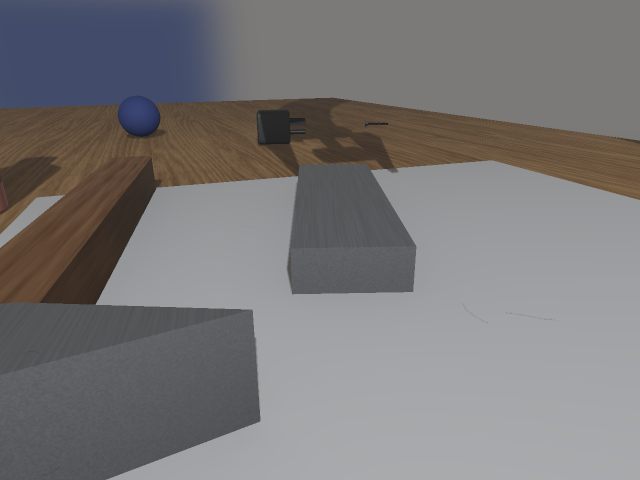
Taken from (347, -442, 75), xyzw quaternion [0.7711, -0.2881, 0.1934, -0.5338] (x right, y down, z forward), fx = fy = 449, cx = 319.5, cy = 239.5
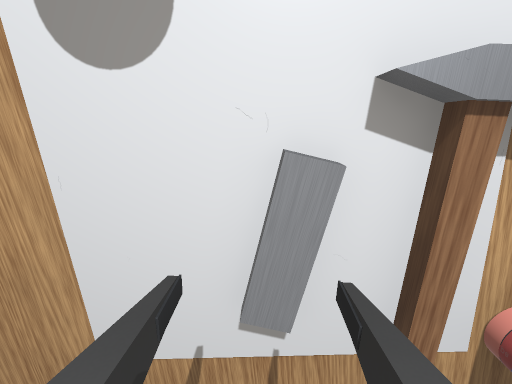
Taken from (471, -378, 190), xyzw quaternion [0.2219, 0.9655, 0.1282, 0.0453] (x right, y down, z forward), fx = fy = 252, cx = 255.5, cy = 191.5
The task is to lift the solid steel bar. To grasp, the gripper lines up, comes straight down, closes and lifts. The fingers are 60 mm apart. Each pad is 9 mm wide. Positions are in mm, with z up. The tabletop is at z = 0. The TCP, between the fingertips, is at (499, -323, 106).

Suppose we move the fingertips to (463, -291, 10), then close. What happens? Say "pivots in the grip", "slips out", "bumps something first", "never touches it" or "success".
bumps something first

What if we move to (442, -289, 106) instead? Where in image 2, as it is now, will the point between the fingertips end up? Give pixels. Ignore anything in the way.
(429, 302)

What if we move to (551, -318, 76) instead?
(177, 294)
